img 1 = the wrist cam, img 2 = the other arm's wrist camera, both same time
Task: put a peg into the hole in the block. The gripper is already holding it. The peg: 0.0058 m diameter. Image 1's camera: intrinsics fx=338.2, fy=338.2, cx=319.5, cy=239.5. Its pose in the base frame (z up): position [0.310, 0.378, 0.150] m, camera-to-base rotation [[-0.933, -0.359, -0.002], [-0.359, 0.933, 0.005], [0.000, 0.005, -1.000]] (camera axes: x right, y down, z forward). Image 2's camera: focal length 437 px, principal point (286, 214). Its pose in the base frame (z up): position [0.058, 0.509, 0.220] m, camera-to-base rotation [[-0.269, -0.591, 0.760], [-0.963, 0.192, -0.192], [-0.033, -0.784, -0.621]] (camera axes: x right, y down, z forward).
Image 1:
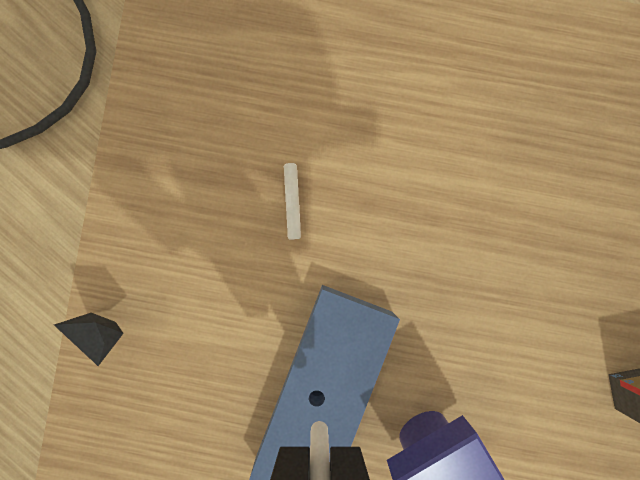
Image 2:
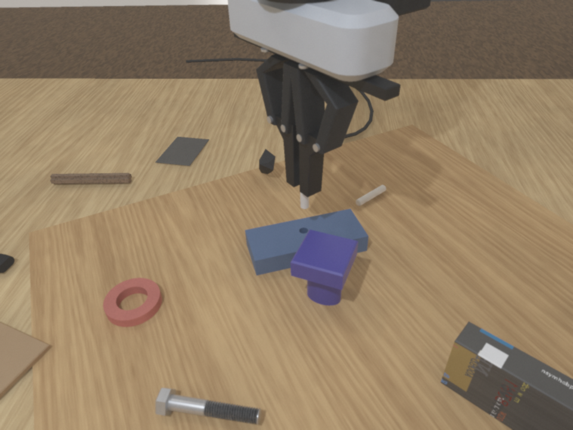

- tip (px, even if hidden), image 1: (319, 428)
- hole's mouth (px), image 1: (316, 398)
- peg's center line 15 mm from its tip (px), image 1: (319, 458)
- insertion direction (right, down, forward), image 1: [0.00, -0.01, 1.00]
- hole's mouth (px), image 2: (303, 230)
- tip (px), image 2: (304, 207)
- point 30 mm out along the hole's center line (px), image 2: (303, 196)
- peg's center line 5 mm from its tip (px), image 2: (304, 201)
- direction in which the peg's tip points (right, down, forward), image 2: [0.04, 0.77, 0.63]
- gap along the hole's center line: 21.9 mm
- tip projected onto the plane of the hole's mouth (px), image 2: (304, 231)
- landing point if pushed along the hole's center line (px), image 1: (319, 397)
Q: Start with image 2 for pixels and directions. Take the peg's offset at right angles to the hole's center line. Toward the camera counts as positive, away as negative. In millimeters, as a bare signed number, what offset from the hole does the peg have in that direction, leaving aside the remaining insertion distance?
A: 0.7
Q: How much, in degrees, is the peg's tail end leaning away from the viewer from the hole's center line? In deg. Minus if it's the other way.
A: -1.0
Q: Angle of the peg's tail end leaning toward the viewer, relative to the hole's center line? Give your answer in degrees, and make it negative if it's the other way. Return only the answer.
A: 1.0
